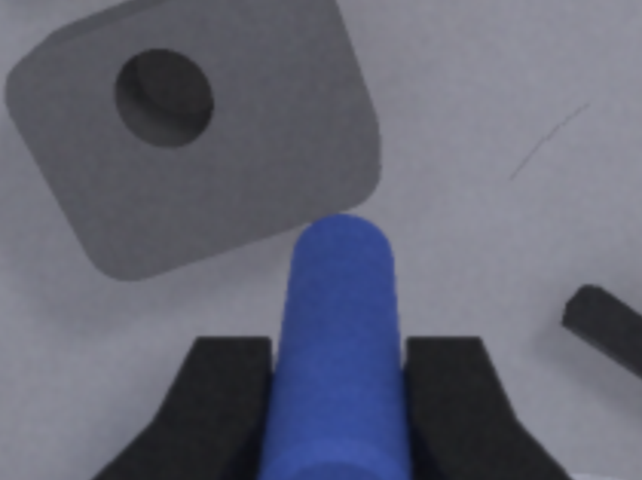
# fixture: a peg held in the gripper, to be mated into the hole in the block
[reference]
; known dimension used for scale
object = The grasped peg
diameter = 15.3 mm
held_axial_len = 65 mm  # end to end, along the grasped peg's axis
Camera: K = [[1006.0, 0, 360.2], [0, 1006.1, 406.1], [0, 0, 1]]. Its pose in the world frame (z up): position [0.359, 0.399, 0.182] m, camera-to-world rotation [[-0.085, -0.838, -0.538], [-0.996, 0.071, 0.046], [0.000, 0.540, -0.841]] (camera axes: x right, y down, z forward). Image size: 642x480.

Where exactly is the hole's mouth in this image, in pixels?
(164, 99)

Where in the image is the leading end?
(342, 259)

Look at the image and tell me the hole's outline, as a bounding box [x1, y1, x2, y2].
[114, 48, 213, 148]

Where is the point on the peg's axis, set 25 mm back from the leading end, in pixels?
(340, 332)

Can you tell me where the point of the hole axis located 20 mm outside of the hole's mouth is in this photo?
(141, 139)

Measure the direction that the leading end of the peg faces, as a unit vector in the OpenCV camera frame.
[0.00, -0.50, 0.86]

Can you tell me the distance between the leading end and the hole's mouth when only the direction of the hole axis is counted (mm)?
21

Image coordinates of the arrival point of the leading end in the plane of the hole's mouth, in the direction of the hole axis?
(344, 206)

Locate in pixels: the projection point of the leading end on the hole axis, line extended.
(139, 142)

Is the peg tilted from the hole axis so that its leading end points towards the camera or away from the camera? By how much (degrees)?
2° away

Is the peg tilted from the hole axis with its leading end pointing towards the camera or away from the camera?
Away

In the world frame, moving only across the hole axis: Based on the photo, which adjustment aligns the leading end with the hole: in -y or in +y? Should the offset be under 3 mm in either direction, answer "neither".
+y

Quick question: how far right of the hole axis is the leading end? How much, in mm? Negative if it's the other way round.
33

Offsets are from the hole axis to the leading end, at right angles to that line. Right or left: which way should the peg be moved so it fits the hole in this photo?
left

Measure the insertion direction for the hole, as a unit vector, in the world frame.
[0.00, 0.00, -1.00]

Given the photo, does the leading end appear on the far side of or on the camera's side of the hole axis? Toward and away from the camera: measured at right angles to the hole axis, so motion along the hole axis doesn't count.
Far side

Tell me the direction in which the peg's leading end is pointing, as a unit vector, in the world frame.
[-0.04, 0.01, -1.00]

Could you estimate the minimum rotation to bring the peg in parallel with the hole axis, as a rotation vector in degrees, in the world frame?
[0, -2, 0]

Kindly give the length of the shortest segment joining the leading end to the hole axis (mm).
34
